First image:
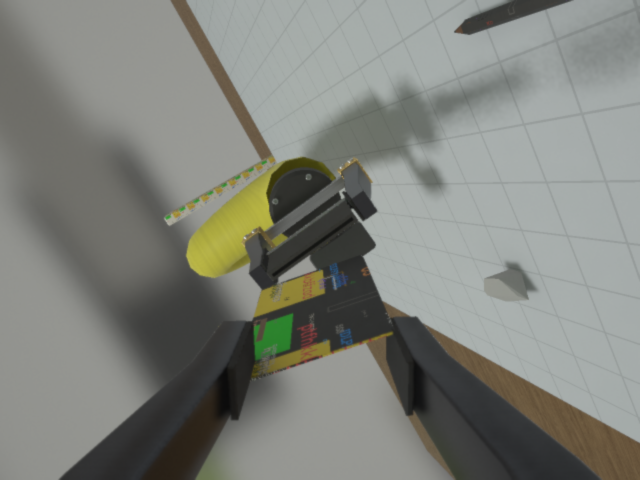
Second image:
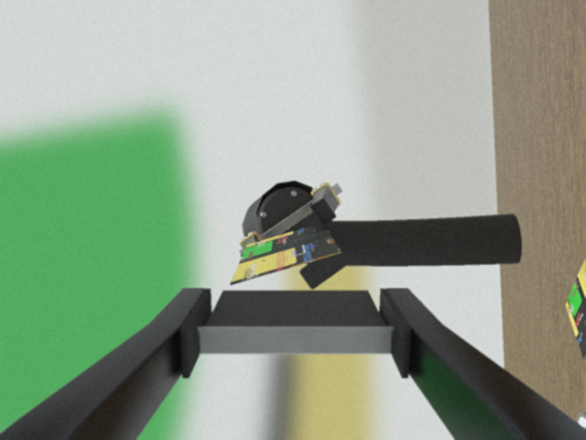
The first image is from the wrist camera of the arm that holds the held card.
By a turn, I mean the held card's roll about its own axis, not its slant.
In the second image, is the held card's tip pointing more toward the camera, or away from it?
Toward
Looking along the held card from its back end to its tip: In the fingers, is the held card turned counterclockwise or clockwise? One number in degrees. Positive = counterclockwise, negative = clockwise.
18
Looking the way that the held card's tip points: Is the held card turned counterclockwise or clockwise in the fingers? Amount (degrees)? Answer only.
Counterclockwise, 18°
